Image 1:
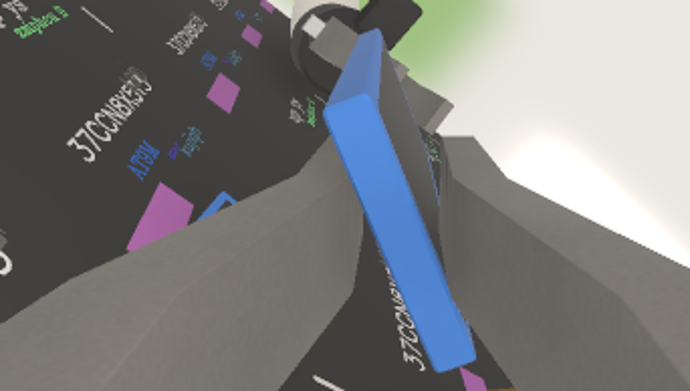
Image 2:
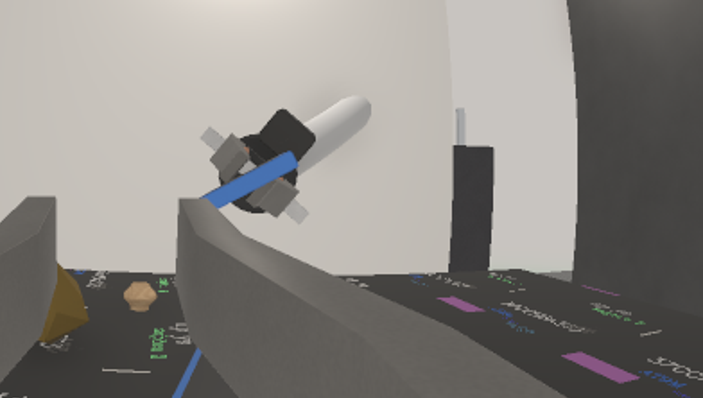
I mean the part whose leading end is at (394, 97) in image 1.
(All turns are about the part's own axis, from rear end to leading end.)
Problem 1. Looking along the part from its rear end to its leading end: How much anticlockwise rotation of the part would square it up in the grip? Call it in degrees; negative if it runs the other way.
-22
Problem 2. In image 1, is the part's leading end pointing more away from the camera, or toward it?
Away
